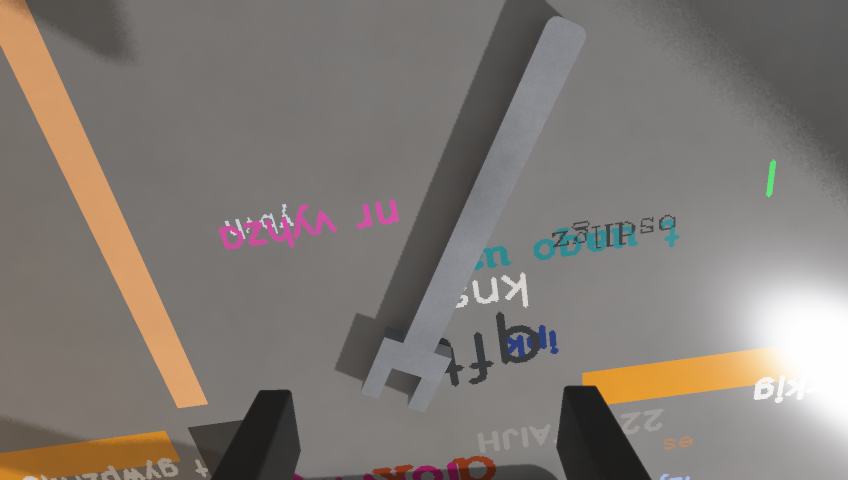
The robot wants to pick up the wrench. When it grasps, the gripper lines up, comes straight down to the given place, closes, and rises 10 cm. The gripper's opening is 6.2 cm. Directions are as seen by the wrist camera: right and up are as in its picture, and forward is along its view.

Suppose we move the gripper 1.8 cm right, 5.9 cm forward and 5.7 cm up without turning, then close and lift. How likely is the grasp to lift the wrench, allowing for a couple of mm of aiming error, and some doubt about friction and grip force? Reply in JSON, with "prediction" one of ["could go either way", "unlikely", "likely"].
{"prediction": "could go either way"}

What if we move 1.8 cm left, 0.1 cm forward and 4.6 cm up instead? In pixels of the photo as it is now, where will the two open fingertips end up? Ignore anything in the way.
(221, 225) and (482, 221)

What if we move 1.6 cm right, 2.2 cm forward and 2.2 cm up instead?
(374, 313) and (594, 310)

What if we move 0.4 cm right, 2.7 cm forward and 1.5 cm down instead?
(334, 439) and (545, 436)

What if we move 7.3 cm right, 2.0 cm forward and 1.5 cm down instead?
(577, 447) and (801, 444)

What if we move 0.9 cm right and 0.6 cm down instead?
(333, 449) and (597, 445)
